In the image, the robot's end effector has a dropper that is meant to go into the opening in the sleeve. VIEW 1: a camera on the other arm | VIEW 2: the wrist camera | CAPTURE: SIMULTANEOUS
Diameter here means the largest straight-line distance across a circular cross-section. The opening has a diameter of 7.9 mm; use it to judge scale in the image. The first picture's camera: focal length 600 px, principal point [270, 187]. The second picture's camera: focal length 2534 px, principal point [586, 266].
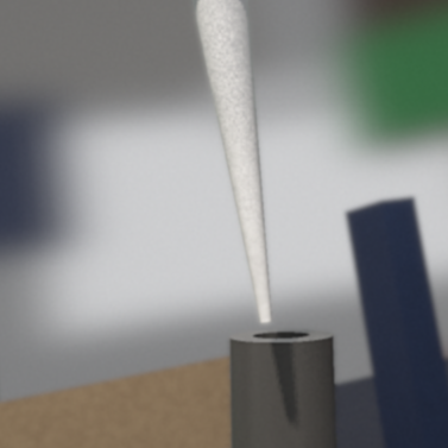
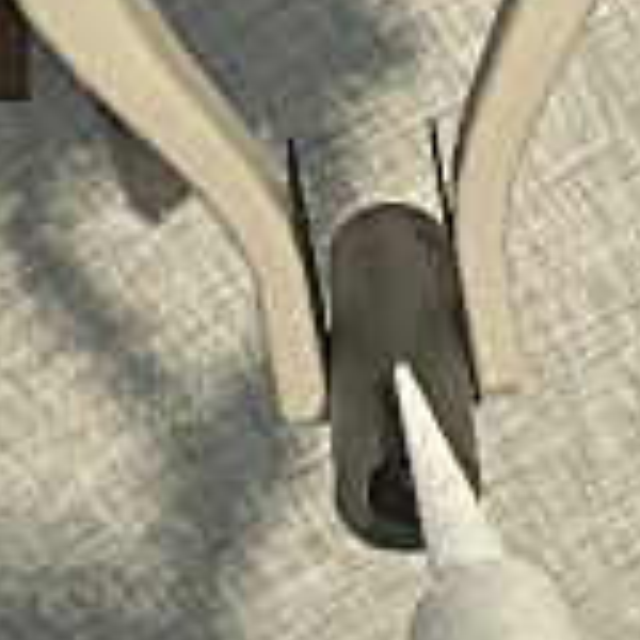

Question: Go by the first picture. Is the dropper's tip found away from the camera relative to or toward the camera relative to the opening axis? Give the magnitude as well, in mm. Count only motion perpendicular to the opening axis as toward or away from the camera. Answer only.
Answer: toward, 14.7 mm
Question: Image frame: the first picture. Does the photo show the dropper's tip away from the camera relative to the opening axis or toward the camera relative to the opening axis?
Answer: toward
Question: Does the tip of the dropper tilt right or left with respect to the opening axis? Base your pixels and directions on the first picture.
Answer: right
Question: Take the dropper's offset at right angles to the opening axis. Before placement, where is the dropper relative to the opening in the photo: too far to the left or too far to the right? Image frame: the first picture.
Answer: It's too far to the left.
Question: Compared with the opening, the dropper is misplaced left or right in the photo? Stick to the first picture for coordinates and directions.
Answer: Left
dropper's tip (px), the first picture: [266, 321]
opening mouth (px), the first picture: [281, 335]
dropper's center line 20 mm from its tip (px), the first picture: [241, 151]
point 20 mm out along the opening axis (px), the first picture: [277, 190]
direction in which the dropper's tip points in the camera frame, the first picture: [0.15, 0.98, -0.13]
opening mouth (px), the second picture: [407, 490]
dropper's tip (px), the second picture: [401, 371]
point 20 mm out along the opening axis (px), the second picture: [415, 605]
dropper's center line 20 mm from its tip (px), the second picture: [437, 478]
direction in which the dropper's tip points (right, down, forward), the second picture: [-0.22, -0.42, 0.88]
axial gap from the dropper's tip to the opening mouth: 3.3 mm
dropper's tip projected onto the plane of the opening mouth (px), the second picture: [400, 354]
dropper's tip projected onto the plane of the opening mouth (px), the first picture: [266, 351]
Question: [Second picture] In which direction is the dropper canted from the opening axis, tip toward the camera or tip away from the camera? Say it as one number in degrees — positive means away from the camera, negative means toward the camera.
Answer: 0.1
